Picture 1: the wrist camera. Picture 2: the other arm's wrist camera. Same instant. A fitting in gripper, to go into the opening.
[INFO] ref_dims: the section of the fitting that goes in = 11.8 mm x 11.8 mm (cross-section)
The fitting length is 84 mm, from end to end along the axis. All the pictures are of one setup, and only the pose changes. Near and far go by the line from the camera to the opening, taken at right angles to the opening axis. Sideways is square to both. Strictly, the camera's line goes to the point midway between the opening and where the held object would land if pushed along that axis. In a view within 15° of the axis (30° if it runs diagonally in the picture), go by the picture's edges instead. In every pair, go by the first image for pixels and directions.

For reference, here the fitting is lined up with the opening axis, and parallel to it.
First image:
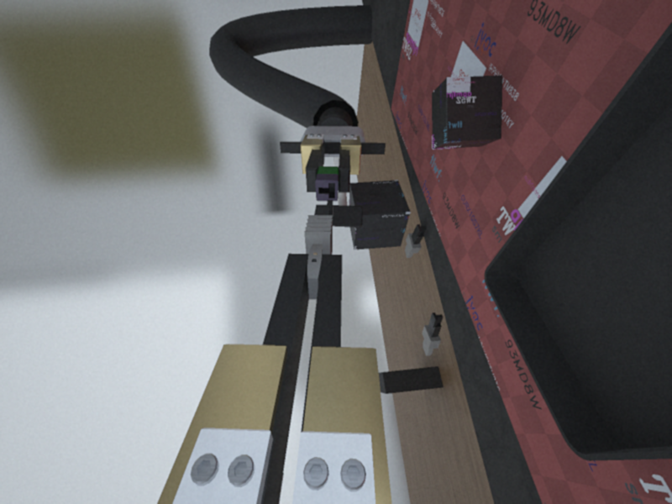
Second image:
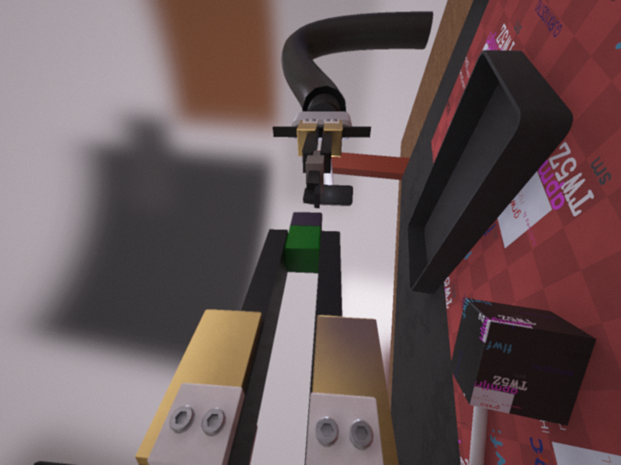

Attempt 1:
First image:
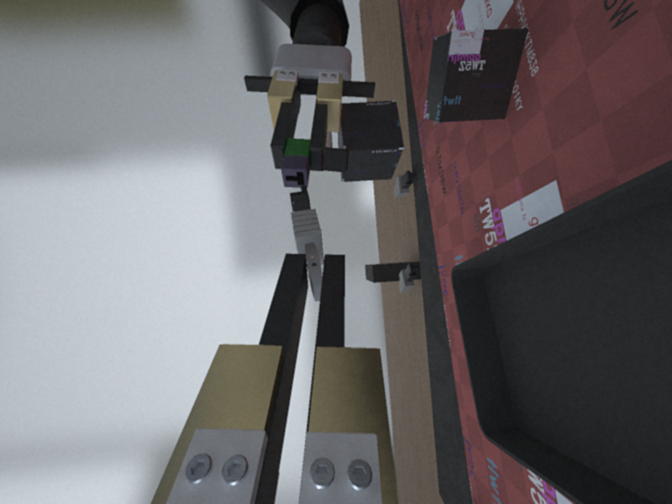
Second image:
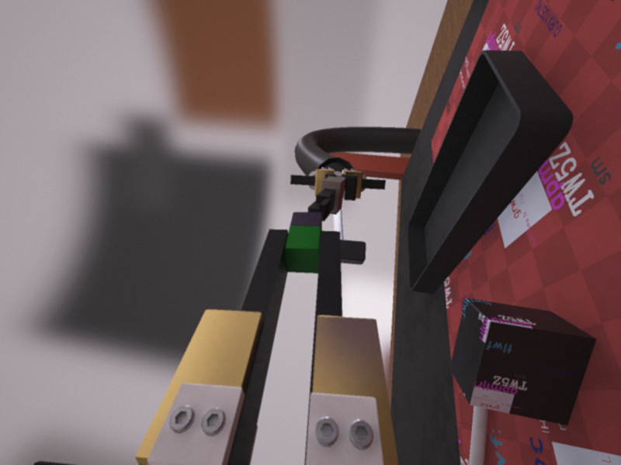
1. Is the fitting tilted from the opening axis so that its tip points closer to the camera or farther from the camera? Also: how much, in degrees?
16° farther

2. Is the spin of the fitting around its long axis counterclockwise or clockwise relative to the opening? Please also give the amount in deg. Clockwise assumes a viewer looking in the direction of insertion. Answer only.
2° counterclockwise
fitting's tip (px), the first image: (298, 194)
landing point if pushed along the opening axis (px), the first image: (300, 179)
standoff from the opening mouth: 14.1 mm

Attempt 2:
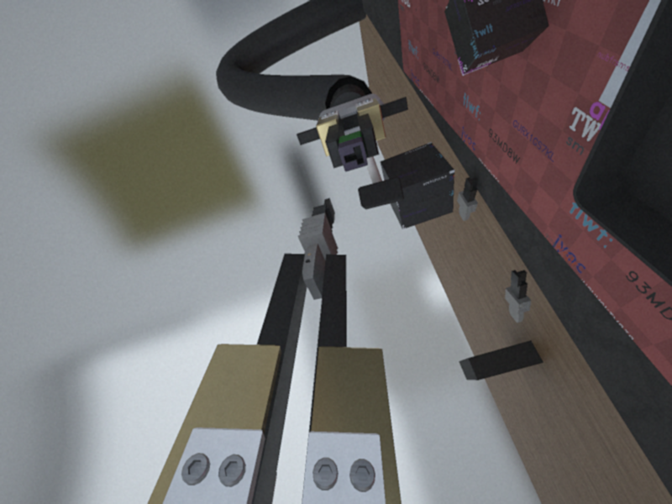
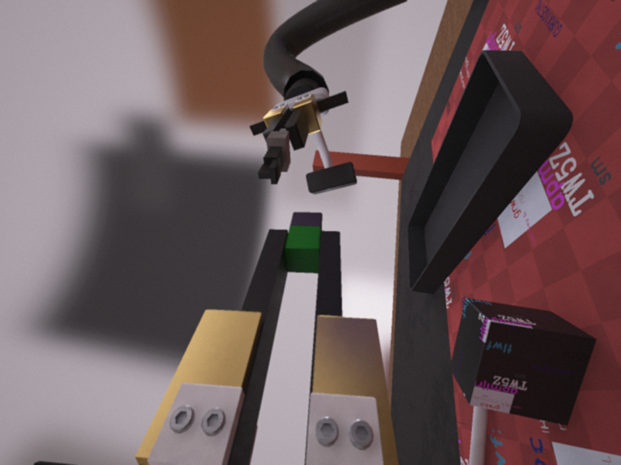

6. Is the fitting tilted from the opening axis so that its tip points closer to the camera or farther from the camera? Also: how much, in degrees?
0°

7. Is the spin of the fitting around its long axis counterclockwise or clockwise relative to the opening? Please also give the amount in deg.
0°

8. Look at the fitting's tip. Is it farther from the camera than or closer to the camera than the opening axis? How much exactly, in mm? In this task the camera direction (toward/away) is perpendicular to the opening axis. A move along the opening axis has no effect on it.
29.2 mm farther
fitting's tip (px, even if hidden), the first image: (324, 207)
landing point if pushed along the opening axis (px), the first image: (326, 194)
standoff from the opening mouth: 22.1 mm

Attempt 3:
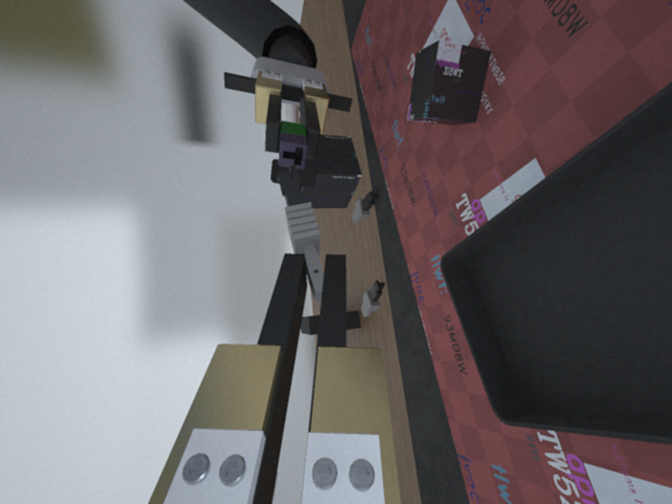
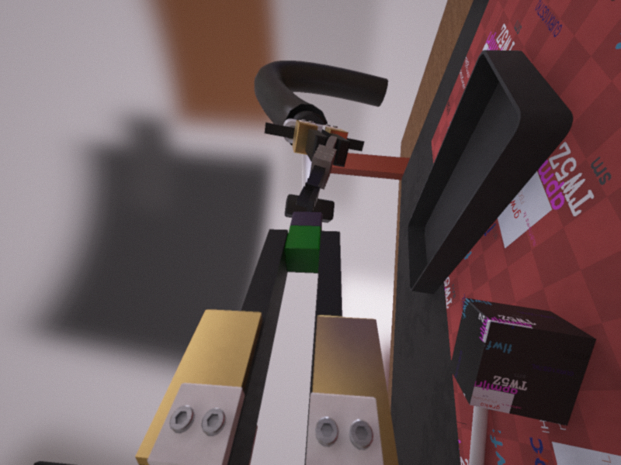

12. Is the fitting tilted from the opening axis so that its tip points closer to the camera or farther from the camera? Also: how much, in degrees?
12° closer

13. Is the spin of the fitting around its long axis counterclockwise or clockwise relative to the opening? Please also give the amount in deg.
12° counterclockwise

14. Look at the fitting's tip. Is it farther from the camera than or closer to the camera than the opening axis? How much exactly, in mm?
1.6 mm farther
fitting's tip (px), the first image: (286, 173)
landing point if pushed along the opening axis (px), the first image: (286, 158)
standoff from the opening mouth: 19.1 mm

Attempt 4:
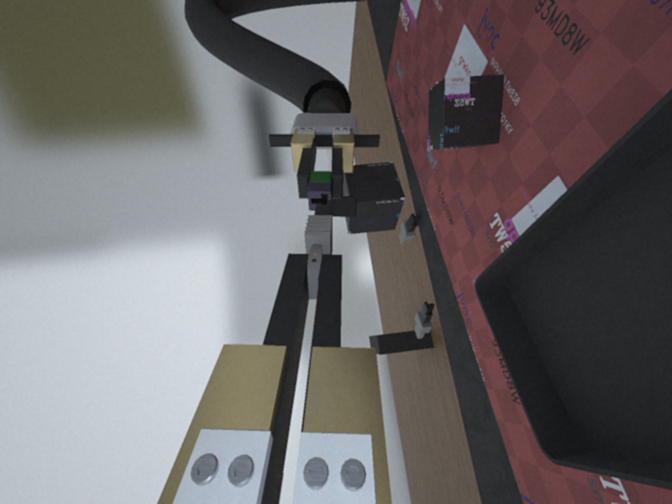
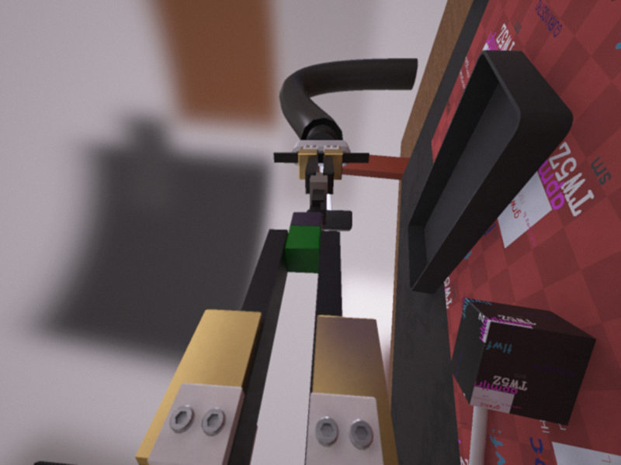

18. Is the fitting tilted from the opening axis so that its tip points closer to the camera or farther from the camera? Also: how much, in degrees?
7° farther

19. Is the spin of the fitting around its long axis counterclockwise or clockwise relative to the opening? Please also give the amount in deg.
0°

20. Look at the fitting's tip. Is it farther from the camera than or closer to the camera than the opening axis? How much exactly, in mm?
7.3 mm closer
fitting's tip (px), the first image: (324, 207)
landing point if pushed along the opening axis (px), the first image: (325, 193)
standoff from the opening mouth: 18.1 mm

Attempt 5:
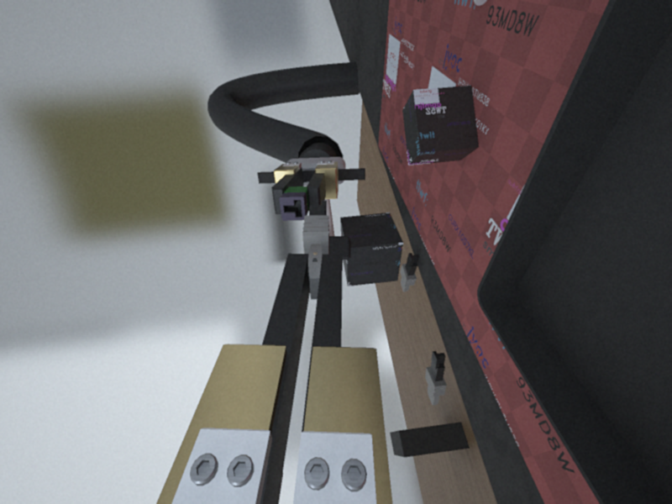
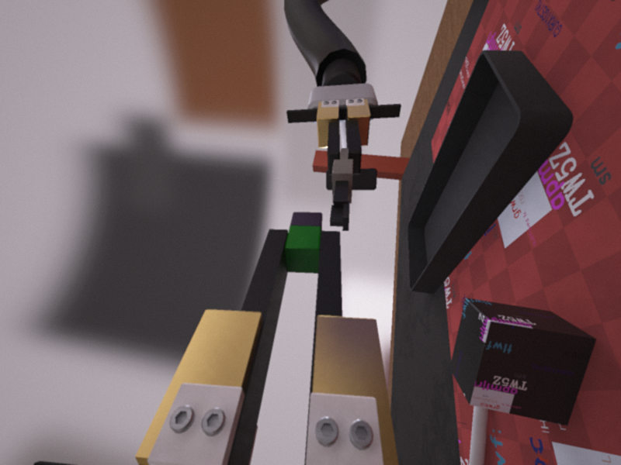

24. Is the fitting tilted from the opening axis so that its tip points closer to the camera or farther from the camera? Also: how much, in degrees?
7° closer

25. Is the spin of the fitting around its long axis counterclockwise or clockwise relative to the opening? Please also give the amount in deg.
3° clockwise

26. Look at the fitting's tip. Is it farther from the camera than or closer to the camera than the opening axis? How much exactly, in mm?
10.2 mm closer
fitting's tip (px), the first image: (318, 207)
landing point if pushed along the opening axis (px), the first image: (318, 206)
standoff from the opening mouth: 2.7 mm
